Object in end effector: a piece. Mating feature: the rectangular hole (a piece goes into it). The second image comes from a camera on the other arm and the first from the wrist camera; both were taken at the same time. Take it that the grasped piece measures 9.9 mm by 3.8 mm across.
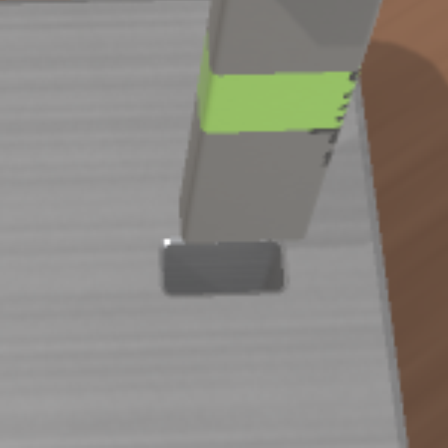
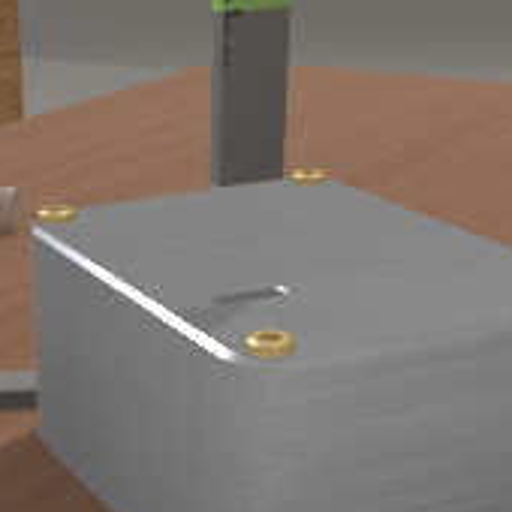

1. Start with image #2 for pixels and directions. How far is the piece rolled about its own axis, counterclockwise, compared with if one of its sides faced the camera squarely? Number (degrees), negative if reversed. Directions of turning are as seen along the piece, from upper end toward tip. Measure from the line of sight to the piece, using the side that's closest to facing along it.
30
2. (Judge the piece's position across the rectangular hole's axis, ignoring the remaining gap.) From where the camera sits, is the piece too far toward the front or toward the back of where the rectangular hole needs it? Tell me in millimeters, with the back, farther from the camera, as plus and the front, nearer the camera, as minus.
+1.1 mm
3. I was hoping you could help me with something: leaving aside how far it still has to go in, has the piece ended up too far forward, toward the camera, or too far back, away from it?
back
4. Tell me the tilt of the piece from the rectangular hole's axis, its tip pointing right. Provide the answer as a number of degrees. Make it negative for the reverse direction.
0
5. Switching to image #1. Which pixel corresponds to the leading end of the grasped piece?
(242, 217)
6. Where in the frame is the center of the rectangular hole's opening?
(223, 265)
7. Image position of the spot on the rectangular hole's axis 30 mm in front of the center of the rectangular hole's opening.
(257, 131)
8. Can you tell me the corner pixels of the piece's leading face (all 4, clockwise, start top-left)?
(178, 195), (302, 191), (307, 239), (181, 243)
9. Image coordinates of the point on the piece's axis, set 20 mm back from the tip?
(266, 118)
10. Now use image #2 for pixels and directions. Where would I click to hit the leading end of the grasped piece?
(246, 179)
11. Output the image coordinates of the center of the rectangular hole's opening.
(249, 294)
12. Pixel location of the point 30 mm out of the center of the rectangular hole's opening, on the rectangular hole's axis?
(254, 76)
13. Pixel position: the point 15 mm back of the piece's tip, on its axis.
(249, 67)
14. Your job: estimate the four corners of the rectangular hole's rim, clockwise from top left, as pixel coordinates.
(209, 295), (273, 284), (289, 292), (223, 304)
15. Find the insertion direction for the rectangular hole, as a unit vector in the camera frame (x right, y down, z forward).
[0.04, 0.91, 0.42]
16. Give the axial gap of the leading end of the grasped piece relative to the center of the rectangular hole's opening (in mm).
16.0
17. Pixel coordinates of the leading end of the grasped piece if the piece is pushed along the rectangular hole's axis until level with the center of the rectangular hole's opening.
(243, 291)
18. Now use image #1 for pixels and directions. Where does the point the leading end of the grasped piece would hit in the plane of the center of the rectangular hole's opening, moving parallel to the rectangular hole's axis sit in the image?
(225, 282)
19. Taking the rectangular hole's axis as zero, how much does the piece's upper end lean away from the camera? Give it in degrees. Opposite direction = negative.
0
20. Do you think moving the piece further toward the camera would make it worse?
Yes
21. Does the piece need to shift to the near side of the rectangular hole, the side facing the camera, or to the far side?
far
